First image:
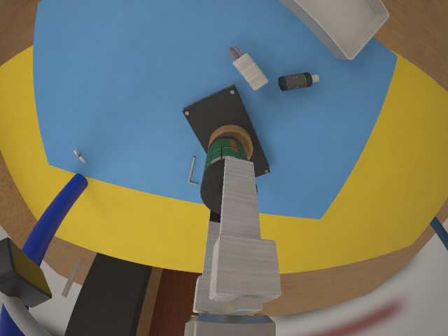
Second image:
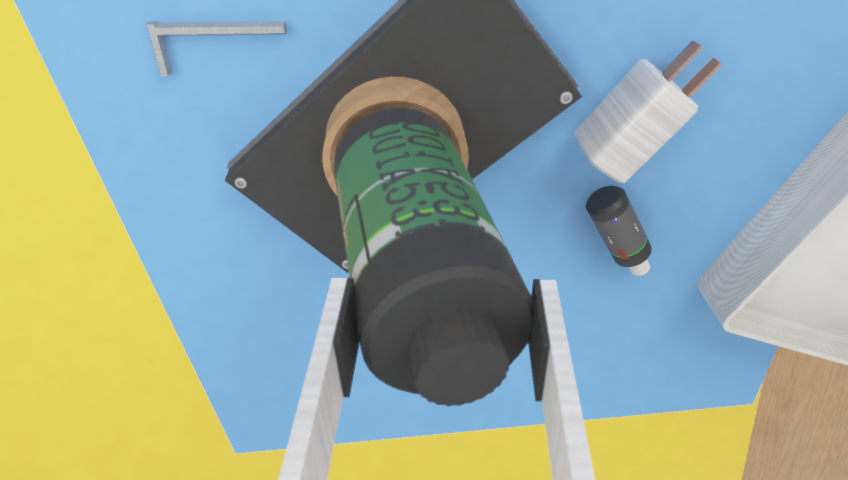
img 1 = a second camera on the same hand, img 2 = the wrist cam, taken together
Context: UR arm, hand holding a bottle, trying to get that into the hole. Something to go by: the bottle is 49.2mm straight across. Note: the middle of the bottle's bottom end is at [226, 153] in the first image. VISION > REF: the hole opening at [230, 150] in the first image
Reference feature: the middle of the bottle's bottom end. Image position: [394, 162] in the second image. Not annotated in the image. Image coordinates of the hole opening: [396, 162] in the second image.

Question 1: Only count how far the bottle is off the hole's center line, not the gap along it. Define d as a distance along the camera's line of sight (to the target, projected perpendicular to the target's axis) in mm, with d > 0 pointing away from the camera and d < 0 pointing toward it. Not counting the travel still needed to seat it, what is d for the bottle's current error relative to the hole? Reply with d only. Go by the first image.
-1.1

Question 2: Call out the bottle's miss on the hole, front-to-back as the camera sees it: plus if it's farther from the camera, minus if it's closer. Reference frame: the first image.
-1.1 mm

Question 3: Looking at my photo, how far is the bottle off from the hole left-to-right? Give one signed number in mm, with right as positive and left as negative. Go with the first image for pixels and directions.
-5.9 mm

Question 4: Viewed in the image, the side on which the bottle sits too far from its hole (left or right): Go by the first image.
Left

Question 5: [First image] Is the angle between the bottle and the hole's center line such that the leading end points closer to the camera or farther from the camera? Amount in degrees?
farther, 8°

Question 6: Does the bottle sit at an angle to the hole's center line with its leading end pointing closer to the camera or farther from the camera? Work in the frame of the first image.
farther
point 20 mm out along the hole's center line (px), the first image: [230, 157]
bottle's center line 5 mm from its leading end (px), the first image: [226, 154]
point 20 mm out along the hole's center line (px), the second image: [397, 187]
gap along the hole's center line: 10.6 mm
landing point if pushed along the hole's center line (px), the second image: [394, 149]
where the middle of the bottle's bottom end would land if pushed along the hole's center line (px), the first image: [226, 149]

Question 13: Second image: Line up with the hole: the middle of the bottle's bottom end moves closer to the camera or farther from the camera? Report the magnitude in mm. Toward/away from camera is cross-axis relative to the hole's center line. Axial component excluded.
farther, 6.0 mm
